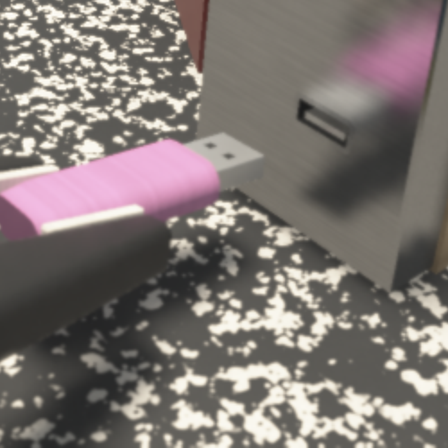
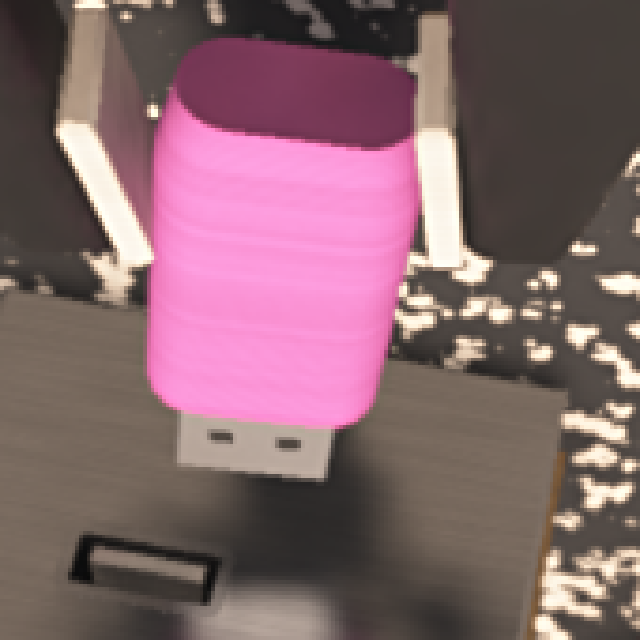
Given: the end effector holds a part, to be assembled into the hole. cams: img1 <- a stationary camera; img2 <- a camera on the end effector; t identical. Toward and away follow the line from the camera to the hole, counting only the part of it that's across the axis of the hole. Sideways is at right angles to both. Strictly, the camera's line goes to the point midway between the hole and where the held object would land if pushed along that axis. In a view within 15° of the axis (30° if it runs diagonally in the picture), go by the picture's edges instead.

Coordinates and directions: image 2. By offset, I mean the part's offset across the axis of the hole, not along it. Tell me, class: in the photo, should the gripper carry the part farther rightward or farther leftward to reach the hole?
It should carry it farther leftward.

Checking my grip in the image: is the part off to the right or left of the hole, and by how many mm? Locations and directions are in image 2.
Right, 9.7 mm

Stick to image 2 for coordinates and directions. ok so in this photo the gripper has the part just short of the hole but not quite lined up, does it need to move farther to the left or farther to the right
farther to the left

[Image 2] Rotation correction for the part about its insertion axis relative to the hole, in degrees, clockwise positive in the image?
+8

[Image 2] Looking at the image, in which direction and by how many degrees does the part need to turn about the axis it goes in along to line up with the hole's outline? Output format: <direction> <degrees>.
clockwise 8

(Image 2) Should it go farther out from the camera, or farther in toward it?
Farther in toward the camera, 3.8 mm.

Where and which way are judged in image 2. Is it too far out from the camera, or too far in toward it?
Too far out from the camera, 3.8 mm.

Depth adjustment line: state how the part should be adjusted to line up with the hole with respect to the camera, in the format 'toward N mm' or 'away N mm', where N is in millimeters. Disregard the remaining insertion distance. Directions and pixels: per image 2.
toward 3.8 mm

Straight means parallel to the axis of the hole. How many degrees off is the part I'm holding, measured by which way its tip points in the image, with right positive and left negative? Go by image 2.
-4°

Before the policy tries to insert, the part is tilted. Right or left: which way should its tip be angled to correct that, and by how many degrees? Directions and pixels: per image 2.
Right, 4 degrees

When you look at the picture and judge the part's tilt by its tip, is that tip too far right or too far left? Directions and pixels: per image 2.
The tip is too far left.

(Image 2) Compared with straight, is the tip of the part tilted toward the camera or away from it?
The tip is tilted 4° away from the camera.

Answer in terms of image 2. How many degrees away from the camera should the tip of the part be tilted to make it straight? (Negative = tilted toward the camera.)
-4°
